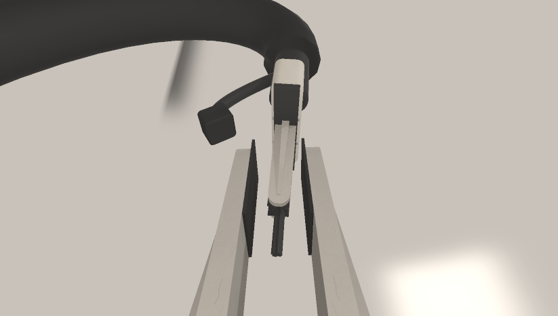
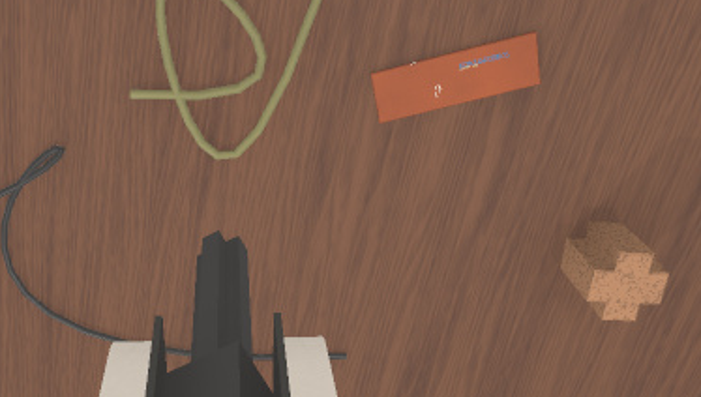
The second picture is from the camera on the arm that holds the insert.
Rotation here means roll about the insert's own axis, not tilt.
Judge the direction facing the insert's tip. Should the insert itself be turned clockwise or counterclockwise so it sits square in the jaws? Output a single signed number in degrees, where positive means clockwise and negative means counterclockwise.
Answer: -27
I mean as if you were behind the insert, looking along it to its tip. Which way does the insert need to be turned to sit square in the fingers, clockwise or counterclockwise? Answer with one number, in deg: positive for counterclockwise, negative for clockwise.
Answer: -27
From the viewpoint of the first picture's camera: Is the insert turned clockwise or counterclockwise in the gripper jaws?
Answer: Clockwise
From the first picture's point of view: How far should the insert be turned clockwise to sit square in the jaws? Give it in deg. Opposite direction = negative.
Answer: -27
